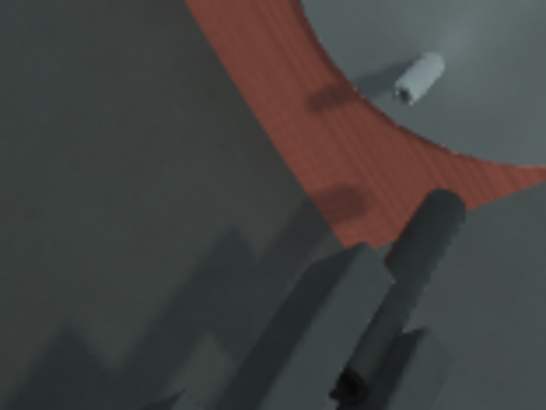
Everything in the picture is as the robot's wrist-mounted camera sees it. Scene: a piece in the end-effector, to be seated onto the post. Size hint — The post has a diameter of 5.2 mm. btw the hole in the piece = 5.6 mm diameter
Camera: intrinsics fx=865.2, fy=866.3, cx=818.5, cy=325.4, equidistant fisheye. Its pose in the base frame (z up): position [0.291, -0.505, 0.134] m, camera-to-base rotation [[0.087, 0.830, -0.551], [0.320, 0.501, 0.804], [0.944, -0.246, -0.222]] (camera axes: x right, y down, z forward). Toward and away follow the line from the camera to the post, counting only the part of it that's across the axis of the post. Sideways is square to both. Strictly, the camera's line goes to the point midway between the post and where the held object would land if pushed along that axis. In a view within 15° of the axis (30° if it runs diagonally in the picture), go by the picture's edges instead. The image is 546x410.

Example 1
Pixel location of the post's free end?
[401, 96]
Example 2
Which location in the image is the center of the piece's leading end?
[445, 207]
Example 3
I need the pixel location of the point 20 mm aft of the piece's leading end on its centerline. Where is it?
[405, 273]
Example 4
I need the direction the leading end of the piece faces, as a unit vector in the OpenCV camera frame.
[0.01, -0.64, 0.77]
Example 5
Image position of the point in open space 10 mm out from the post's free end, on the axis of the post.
[377, 123]
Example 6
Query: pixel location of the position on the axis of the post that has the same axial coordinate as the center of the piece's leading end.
[401, 97]
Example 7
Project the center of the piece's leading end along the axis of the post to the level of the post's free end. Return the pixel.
[445, 207]
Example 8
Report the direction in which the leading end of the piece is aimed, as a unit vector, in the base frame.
[-0.95, 0.30, 0.00]
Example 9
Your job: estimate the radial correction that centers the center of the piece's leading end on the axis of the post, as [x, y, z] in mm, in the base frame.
[-6.7, -21.6, 4.7]
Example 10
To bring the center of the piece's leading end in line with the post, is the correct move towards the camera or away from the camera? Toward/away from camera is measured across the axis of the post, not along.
Towards
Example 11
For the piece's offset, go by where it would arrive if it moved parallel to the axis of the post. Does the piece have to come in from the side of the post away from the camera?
Yes
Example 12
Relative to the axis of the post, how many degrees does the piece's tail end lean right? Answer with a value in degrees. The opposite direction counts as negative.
0
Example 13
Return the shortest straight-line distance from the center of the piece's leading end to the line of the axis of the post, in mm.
23.1
